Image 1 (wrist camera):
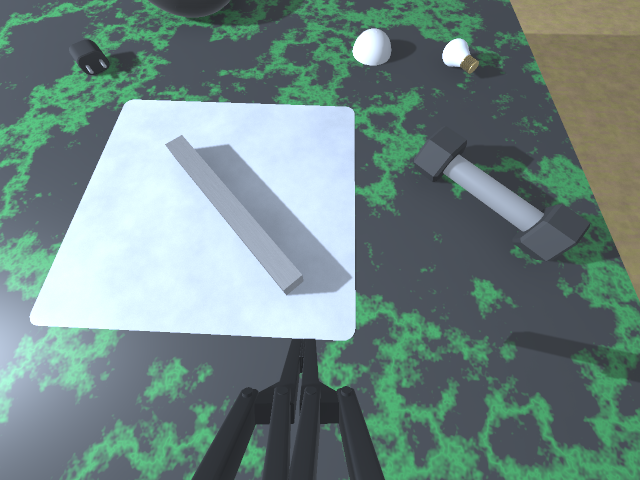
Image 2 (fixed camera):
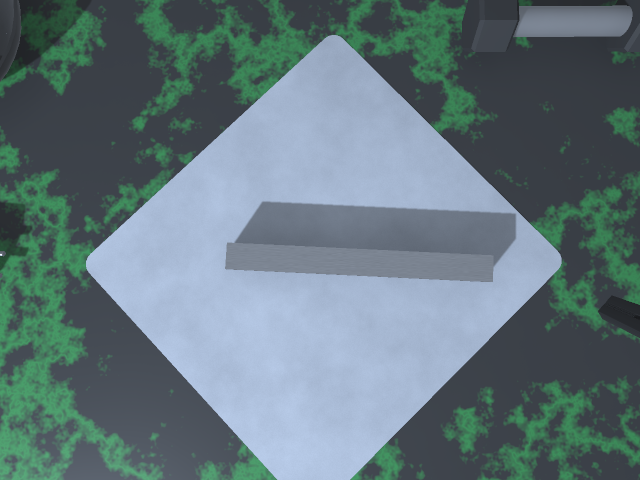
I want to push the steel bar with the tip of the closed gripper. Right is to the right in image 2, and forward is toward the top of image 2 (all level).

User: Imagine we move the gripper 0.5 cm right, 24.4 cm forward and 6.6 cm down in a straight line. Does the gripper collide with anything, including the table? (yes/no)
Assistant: yes
